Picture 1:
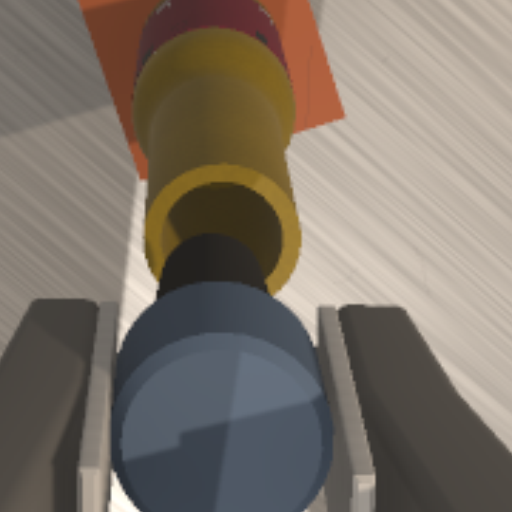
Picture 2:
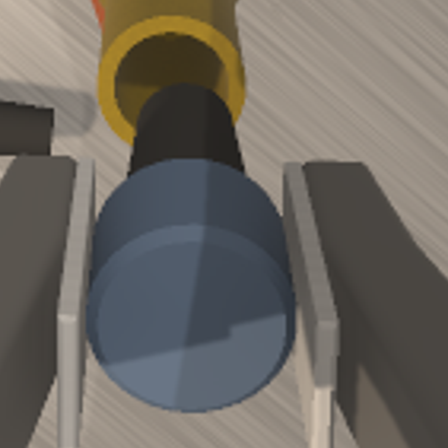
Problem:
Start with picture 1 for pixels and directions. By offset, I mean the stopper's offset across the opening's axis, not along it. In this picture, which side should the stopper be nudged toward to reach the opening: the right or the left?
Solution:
It should be nudged toward the right.

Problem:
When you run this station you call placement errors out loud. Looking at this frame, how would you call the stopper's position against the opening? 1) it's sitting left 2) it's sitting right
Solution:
1

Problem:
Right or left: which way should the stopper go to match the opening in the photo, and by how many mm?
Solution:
Right, 1 mm

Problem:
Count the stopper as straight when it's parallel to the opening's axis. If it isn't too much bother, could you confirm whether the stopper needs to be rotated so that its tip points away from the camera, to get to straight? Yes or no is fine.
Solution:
No
